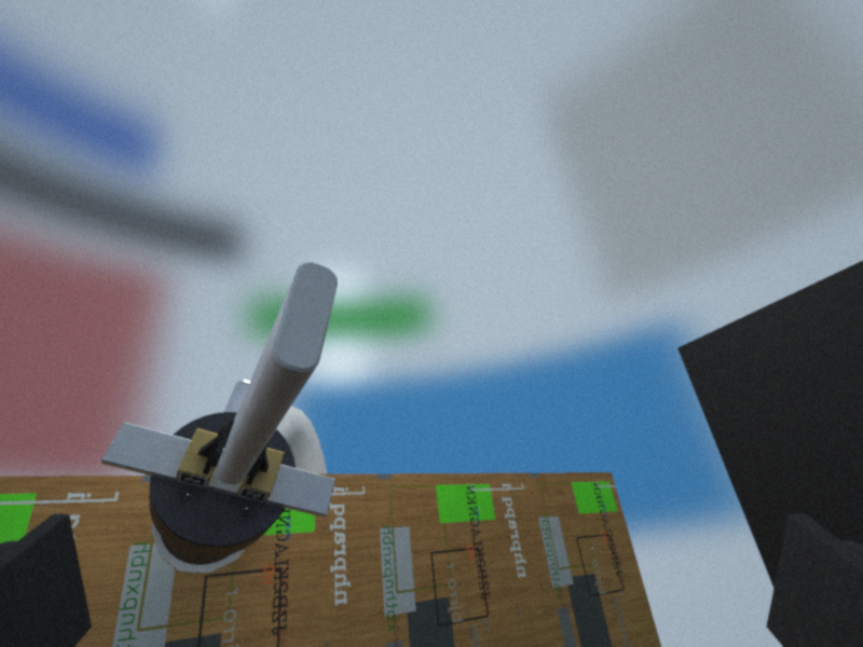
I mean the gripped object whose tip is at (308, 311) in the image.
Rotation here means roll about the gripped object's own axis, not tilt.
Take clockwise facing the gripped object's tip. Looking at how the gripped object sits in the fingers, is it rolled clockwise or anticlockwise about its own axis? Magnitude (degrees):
Anticlockwise, 4°
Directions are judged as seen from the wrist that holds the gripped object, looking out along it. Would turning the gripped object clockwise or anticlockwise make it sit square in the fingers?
Anticlockwise
